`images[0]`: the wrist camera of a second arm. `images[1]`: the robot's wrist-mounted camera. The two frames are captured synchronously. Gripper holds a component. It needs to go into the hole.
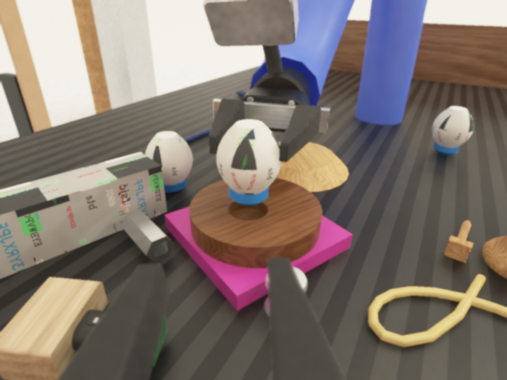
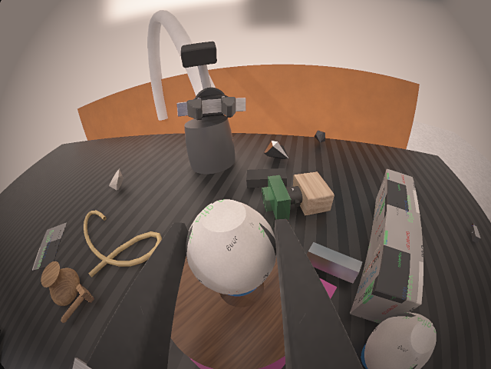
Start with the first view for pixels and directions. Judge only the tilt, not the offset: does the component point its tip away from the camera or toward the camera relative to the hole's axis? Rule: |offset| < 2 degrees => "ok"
ok
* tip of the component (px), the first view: [248, 199]
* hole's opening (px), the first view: [248, 209]
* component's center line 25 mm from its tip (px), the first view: [248, 168]
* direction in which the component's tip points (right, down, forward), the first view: [-0.02, 0.87, 0.49]
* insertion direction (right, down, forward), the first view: [-0.02, 0.87, 0.49]
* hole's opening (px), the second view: [241, 286]
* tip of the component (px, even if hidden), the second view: [238, 278]
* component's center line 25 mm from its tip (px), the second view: [233, 257]
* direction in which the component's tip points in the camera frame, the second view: [0.07, 0.81, 0.58]
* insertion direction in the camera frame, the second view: [0.07, 0.82, 0.57]
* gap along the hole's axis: 8.8 mm
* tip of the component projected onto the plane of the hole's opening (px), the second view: [240, 284]
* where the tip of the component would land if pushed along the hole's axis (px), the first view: [248, 210]
